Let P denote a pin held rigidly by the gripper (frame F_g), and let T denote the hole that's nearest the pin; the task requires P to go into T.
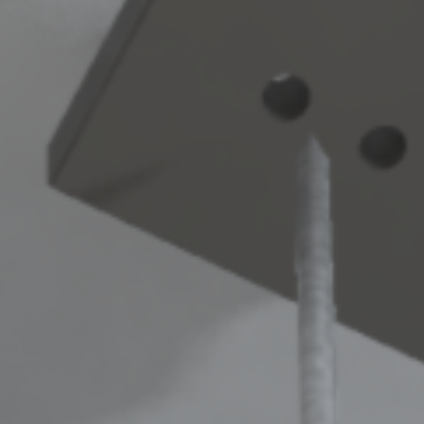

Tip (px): [310, 136]
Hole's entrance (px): [286, 98]
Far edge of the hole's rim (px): [291, 121]
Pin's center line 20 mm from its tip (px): [315, 310]
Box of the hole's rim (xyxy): [261, 75, 310, 121]
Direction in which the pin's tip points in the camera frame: [0.07, -0.74, 0.66]
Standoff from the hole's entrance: 4.8 mm
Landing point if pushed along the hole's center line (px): [304, 107]

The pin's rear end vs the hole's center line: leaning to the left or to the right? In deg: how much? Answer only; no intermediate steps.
Left, 6°

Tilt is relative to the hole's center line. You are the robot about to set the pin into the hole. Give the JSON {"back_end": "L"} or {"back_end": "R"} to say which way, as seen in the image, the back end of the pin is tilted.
{"back_end": "L"}

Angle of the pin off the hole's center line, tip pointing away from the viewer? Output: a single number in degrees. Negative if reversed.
-7

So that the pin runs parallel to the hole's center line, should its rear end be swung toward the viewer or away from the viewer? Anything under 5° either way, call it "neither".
Toward

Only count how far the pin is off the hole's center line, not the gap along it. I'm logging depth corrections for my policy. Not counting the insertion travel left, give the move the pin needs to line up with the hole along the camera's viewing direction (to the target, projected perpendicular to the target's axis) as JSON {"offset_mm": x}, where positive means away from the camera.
{"offset_mm": -1.0}

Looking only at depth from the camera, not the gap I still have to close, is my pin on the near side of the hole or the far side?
It's on the far side.

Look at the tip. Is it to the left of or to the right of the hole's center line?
Right

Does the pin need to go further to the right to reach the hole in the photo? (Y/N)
N
